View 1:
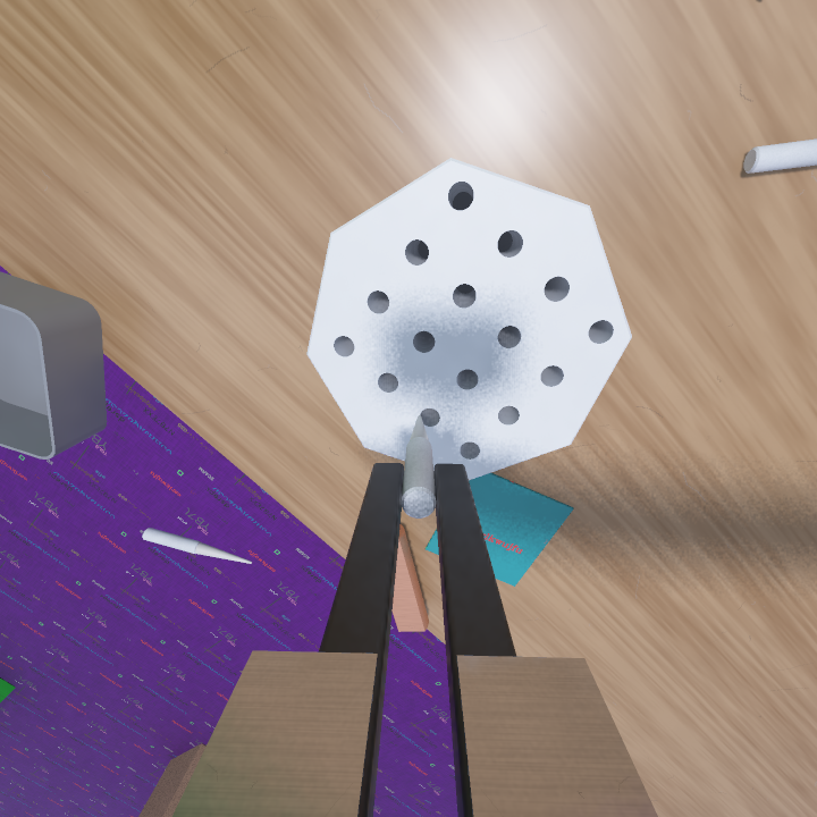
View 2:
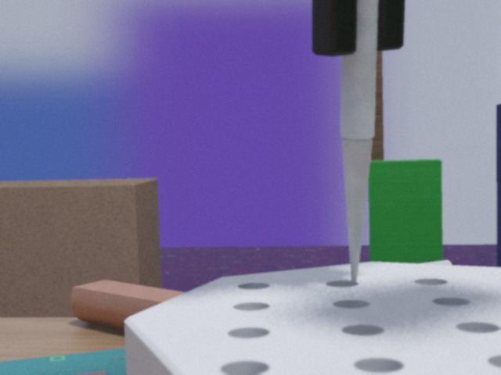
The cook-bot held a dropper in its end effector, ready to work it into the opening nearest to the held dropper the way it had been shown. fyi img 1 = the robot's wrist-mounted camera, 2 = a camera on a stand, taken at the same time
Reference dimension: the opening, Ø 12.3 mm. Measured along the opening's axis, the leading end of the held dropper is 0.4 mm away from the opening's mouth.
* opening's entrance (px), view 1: (429, 417)
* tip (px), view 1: (419, 417)
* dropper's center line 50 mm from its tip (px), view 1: (419, 444)
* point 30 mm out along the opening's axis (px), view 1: (424, 441)
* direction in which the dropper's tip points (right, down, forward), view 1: [0.02, -0.26, 0.96]
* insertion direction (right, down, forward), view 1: [0.14, -0.41, 0.90]
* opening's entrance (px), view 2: (342, 283)
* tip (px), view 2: (354, 280)
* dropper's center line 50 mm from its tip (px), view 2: (356, 150)
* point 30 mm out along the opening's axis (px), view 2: (340, 203)
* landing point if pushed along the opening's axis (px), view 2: (354, 281)
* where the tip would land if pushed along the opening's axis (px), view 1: (419, 416)
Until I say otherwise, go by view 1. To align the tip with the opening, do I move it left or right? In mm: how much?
right, 6 mm
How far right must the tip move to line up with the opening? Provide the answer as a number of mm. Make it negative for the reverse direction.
6
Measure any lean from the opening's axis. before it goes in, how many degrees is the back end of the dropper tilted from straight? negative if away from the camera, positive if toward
+10°
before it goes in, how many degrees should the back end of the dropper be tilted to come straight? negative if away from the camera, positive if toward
-10°
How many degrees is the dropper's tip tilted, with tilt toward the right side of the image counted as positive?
-4°
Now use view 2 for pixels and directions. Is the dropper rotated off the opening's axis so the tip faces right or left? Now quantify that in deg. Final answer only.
left, 2 degrees
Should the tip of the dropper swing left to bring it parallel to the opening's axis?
no
